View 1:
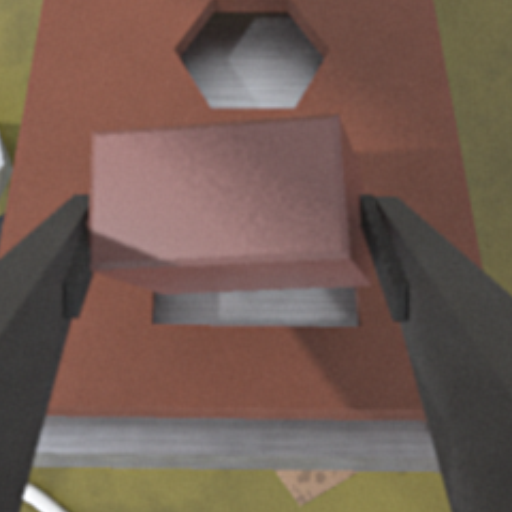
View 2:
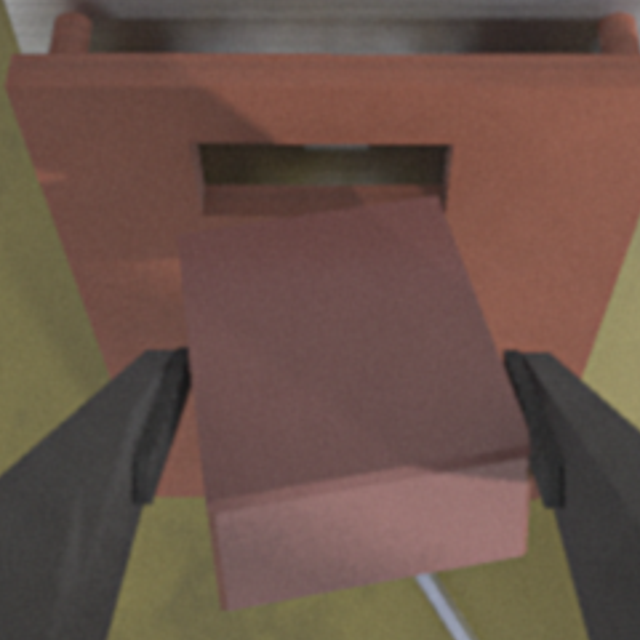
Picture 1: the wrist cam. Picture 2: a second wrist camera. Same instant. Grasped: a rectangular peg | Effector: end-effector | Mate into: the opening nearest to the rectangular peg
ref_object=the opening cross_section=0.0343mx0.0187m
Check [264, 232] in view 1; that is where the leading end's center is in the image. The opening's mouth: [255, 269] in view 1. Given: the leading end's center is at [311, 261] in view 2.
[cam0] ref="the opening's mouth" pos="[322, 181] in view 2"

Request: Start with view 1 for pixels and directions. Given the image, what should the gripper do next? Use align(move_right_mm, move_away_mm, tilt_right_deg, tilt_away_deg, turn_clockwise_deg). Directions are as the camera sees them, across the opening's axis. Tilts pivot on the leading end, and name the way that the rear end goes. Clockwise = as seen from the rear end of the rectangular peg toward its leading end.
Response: align(-1.2, -1.0, 10, 19, 0)
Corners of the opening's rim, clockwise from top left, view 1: [157, 216], [351, 218], [361, 326], [151, 324]
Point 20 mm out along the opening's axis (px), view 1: [257, 212]
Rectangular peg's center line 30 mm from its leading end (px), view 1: [227, 202]
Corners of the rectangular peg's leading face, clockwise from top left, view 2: [183, 233], [429, 196], [429, 287], [195, 325]
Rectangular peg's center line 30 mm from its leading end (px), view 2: [356, 454]
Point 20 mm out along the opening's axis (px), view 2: [320, 321]
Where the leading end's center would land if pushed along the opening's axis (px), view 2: [312, 184]
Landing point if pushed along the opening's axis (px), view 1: [262, 263]
